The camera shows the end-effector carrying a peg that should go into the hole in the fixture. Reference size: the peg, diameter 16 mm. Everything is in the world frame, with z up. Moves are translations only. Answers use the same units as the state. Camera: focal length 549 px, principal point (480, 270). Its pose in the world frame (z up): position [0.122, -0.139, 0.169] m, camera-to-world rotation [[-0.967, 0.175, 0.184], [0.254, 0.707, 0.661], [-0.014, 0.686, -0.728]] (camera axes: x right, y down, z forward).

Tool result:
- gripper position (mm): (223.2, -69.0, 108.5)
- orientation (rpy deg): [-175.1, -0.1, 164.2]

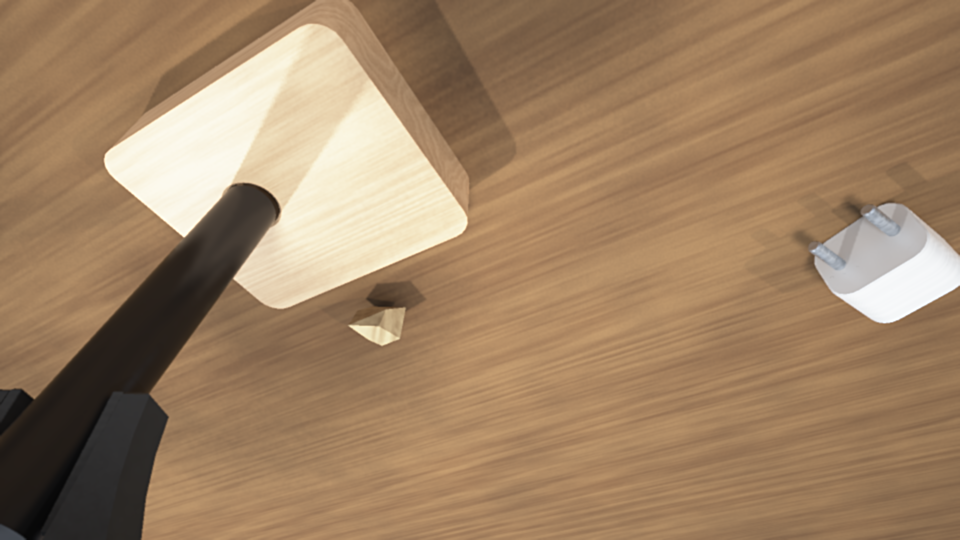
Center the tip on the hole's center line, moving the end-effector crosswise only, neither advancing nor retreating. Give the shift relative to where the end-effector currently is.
(0.5, 0.8, 0.0)
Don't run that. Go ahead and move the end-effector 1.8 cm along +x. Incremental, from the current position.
(18.0, 0.0, 0.0)
